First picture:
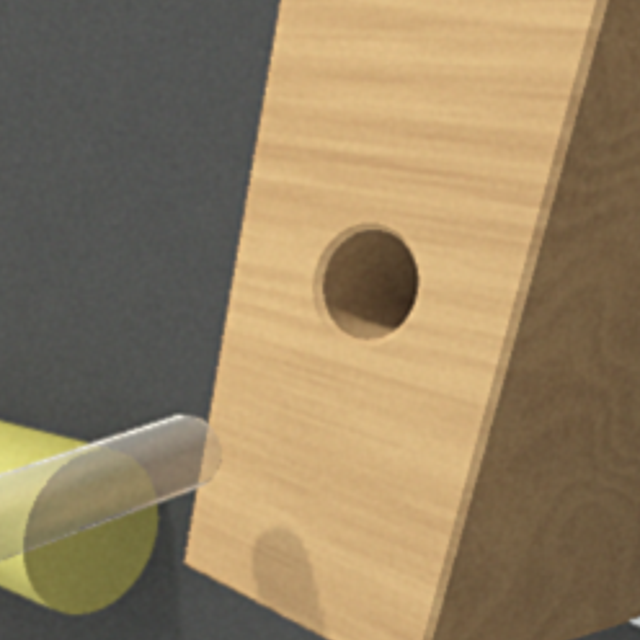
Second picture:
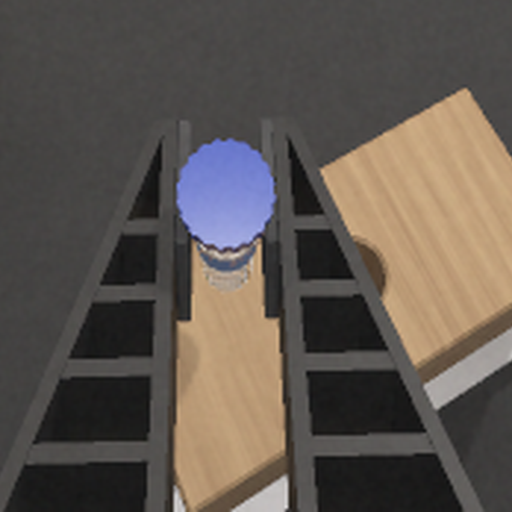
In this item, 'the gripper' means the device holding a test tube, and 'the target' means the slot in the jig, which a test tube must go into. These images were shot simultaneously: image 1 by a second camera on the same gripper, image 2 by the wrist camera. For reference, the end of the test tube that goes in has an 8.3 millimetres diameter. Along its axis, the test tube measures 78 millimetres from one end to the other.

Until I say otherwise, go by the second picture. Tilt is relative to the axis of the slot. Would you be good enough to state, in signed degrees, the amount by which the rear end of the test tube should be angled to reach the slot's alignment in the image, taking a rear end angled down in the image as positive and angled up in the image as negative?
-7°
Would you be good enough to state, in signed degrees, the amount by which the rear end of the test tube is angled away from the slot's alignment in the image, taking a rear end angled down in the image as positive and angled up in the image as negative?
+7°
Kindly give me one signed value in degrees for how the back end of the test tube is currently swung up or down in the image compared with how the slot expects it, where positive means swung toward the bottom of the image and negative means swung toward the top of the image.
+7°
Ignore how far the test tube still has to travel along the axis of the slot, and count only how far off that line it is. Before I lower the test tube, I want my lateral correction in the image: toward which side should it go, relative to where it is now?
The right.
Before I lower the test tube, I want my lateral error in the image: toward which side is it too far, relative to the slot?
The left.
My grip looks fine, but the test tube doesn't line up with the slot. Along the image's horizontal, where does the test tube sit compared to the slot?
To the left of it.
